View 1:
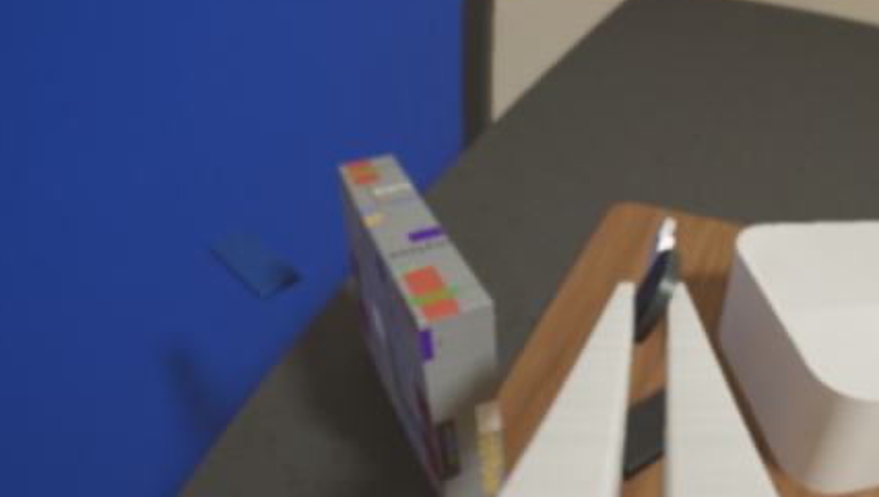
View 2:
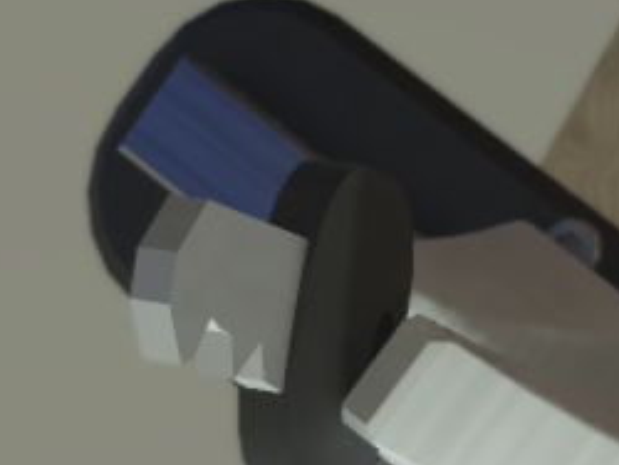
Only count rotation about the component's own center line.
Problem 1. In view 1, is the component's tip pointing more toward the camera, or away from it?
away
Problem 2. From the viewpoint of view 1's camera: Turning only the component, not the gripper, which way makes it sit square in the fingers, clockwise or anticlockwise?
anticlockwise
